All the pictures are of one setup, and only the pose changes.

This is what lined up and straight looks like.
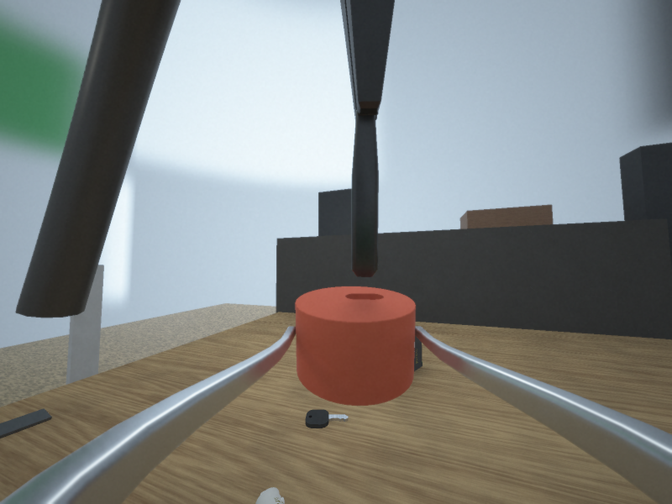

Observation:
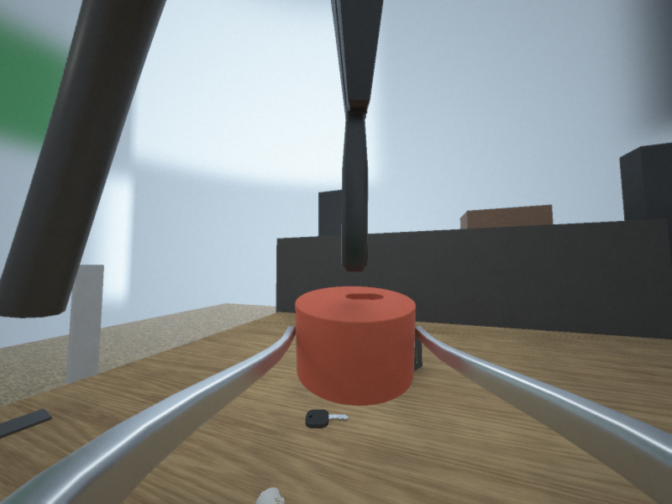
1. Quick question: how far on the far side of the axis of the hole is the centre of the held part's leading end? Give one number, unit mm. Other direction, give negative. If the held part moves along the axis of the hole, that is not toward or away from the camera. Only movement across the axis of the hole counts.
-0.7

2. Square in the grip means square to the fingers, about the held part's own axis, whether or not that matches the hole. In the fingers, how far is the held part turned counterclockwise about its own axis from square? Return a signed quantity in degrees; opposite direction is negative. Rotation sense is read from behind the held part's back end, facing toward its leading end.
0

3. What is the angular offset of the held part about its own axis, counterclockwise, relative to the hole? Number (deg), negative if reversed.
2
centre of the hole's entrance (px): [364, 296]

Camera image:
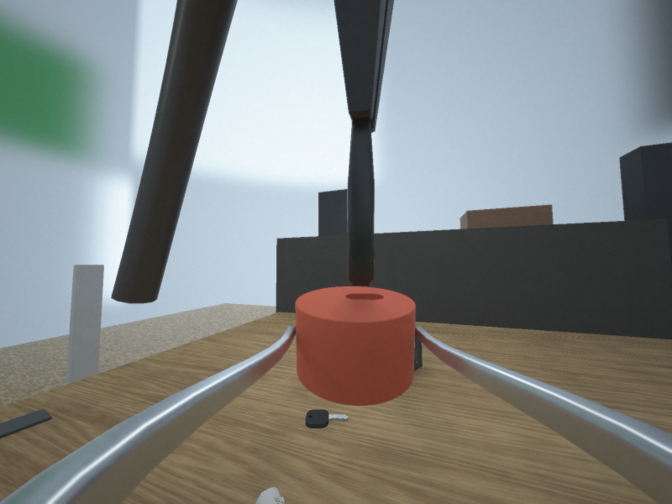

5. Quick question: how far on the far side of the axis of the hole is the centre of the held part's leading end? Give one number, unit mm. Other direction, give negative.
-0.9

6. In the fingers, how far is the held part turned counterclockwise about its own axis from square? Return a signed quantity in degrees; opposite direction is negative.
12

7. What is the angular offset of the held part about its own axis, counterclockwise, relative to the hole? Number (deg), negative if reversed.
0
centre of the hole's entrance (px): [364, 296]
